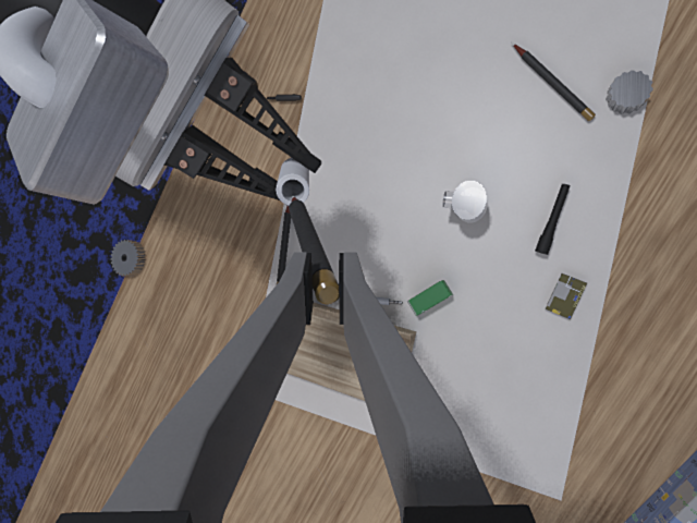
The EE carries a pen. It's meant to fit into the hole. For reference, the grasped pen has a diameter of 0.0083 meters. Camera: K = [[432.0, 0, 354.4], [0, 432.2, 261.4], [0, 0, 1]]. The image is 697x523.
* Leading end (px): [293, 196]
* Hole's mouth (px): [292, 190]
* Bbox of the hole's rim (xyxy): [281, 179, 304, 201]
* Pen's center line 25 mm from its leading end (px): [298, 211]
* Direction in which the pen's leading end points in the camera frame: [-0.23, -0.42, 0.88]
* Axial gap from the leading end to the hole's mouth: 0.1 cm
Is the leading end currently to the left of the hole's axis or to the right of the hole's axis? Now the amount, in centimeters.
Right, 0.1 cm
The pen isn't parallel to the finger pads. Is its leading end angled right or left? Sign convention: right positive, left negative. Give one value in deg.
-12
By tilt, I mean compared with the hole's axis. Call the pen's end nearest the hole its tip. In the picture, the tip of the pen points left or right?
left
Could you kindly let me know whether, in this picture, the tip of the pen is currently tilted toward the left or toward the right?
The tip is tilted toward the left.
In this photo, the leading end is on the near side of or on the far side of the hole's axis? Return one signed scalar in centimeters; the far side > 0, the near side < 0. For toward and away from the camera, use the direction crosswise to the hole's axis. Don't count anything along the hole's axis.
0.3
